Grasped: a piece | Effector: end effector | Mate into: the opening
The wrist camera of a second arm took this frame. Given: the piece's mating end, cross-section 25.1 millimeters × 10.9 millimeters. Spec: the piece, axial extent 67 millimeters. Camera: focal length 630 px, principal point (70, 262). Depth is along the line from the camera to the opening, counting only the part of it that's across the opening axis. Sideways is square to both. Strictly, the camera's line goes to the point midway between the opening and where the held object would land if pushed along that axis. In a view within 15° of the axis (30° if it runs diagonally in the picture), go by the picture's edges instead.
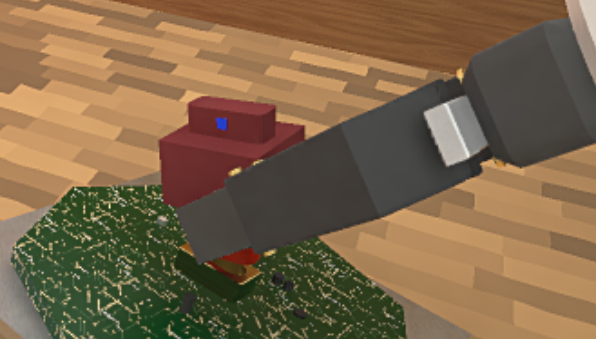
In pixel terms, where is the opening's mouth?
(220, 259)
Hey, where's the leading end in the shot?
(232, 254)
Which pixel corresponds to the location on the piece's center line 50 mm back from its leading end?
(230, 146)
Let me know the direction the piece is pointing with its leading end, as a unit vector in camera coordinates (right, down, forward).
[0.14, 0.84, 0.52]
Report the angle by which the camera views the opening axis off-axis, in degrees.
61°
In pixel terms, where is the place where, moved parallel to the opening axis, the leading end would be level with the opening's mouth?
(229, 261)
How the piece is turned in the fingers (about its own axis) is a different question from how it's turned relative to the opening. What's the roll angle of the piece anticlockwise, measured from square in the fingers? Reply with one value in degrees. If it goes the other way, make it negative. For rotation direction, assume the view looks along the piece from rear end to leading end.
-2
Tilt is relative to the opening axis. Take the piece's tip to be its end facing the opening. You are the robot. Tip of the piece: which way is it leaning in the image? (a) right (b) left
a
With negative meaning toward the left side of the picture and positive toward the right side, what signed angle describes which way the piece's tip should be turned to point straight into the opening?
-19°
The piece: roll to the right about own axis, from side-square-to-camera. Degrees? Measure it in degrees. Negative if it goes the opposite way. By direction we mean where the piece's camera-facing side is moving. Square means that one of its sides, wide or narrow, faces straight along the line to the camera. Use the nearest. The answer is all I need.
-33
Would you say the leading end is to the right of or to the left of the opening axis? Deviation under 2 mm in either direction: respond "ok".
Right
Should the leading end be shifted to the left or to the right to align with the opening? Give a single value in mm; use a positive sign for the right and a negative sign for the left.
-4.0
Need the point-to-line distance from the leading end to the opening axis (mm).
4.1 mm
